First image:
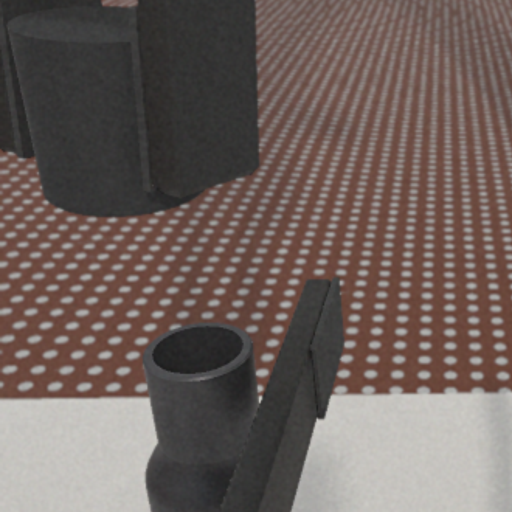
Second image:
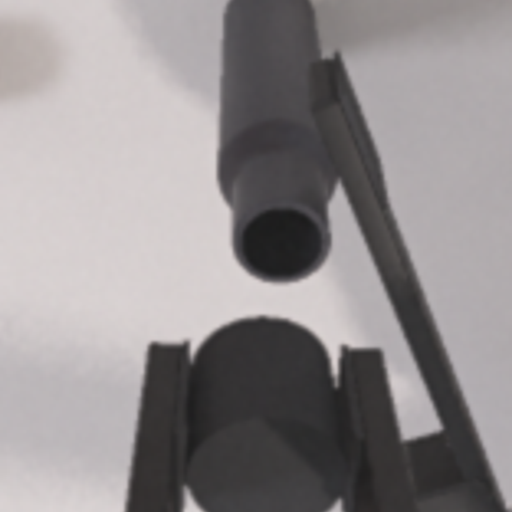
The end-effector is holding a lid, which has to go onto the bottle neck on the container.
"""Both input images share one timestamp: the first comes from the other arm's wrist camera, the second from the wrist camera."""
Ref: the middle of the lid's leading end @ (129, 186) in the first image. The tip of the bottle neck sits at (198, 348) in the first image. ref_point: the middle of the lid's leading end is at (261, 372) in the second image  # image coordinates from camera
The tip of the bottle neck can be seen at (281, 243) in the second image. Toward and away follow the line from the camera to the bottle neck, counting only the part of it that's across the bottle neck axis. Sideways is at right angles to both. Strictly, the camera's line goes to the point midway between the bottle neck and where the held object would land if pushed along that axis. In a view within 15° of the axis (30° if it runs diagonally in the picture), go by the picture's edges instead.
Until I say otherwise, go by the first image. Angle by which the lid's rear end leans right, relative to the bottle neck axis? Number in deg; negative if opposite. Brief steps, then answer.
Leading end at (129, 186)
20 mm back along its center line: (106, 40)
If it were straight, that would be at (103, 39)
The difference has a component of 2.9 px right
At about 8.67 px/mm, that's 2.9 / 8.67 = 0.3 mm
Its rear end leans asin(0.3 / 20) = 1° that way, so its leading end points left
Answer: 1

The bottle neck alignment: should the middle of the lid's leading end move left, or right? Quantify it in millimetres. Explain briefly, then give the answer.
Leading end at (129, 186), bottle neck at (198, 348)
Gap along the axis ≈ 28.7 mm
Pushed straight on, it lands at (159, 357)
Its miss has a component of 40.3 px left
Scale that way ≈ 6.84 px/mm
Offset = 40.3 / 6.84 = 5.9 mm
Answer: right, 5.9 mm

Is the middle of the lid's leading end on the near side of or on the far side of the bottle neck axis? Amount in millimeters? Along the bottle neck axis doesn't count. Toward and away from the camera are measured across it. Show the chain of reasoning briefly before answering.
The first image: leading end at (129, 186), bottle neck at (198, 348)
The second image: leading end at (261, 372), bottle neck at (281, 243)
Let g be the gap along the axis, d the offset away from the first image's camera, and s the offset to the right in the first image
s ≈ -5.9 mm
In the first image it looks 23.8 mm out along the axis: 0.84 g + 0.54 d + 0.01 s = 23.8
In the second image it looks 18.7 mm out along the axis: 0.53 g - 0.63 d - 0.57 s = 18.7
Solving: g = 28.6 mm, d = -0.3 mm
Answer: near side, 0.3 mm
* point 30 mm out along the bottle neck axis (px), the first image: (172, 172)
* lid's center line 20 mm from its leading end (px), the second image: (266, 467)
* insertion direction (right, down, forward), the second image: [0.00, -0.60, 0.80]
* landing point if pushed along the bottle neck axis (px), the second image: (258, 266)

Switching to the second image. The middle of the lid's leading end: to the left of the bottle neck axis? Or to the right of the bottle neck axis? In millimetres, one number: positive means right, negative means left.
-4.0

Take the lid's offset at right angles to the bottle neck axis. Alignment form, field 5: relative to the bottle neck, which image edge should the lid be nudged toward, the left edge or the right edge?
Right edge

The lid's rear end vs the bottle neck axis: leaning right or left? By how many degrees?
right, 1 degree

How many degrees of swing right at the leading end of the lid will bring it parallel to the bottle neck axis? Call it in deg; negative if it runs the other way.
1
